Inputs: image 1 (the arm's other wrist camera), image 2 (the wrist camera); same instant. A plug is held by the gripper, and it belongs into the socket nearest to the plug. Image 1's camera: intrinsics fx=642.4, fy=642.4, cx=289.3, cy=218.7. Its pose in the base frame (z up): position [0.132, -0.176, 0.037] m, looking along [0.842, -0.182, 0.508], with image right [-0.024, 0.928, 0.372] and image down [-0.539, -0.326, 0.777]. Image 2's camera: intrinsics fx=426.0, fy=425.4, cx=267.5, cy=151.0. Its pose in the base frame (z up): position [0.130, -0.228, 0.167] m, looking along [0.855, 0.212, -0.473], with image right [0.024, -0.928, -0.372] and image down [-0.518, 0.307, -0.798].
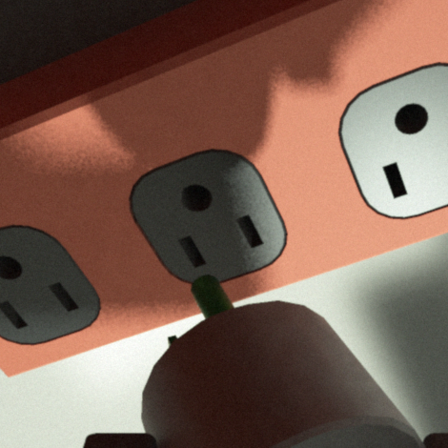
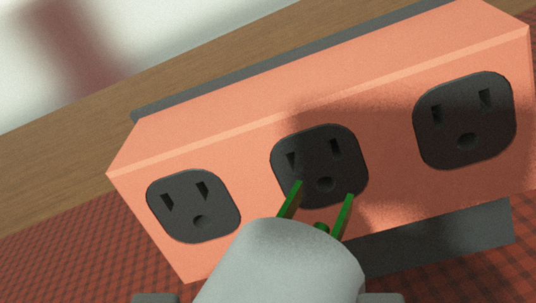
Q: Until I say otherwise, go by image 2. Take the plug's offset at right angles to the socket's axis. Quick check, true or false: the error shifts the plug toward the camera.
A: True
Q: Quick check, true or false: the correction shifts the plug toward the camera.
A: False
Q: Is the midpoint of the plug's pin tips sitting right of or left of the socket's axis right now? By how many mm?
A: left, 0.6 mm
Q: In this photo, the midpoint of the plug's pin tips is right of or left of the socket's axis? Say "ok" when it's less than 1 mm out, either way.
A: ok
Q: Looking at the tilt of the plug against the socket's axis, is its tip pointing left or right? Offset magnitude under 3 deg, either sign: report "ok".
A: right
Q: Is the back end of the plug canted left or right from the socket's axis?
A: left
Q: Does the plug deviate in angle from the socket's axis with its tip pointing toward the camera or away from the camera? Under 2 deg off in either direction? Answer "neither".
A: neither
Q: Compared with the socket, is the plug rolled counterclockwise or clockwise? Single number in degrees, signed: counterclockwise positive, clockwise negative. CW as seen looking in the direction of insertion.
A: -22
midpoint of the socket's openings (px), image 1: (209, 222)
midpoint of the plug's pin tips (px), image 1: (206, 315)
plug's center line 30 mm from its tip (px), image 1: (274, 440)
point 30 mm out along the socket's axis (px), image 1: (194, 326)
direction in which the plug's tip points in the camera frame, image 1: [-0.40, -0.42, 0.82]
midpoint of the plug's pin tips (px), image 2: (323, 211)
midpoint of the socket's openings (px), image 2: (319, 169)
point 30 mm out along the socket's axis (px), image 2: (329, 238)
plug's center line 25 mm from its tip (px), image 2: (286, 289)
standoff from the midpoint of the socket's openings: 23.6 mm
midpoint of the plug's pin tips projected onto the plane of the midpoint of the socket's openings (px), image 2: (316, 160)
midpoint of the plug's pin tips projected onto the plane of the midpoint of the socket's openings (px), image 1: (216, 235)
